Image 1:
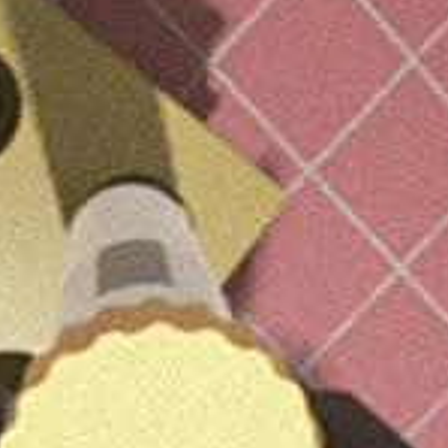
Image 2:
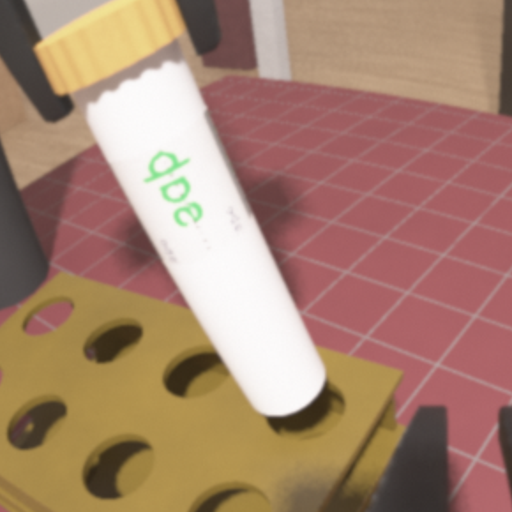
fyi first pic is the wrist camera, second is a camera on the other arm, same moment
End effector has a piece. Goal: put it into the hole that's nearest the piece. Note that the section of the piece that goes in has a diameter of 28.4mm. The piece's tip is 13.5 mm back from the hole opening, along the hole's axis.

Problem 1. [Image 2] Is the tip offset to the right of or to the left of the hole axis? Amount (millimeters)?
4.0 mm left
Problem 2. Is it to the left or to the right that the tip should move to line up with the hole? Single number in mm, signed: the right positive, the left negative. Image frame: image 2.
4.0
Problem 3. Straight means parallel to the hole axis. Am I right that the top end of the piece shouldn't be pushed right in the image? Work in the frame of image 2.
No
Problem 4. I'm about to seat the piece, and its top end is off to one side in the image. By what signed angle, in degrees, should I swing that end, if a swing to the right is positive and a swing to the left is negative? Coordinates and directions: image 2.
11°
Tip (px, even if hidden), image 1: x=130, y=247
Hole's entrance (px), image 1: x=134, y=236
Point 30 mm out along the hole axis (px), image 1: x=165, y=262
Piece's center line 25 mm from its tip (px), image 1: x=133, y=270
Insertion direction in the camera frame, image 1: [-0.19, -0.26, 0.95]
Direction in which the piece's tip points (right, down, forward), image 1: [0.00, -0.26, 0.97]
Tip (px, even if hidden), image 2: x=287, y=384
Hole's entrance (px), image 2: x=305, y=407
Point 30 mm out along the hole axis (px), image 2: x=290, y=347
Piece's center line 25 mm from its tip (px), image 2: x=259, y=334
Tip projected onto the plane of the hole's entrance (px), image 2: x=294, y=409
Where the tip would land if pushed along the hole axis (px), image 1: x=117, y=236
